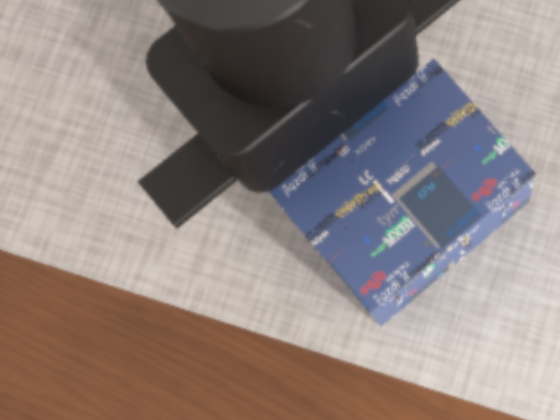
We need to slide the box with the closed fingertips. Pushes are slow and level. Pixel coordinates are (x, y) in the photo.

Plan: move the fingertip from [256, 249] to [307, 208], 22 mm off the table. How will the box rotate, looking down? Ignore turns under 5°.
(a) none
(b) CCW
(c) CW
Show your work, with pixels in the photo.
In the photo, it goes mostly right.
The center of mass is at [406, 197].
The push's line passes above the center of mass.
Pushing right, above the center of mass, turns it clockwise.
Answer: c
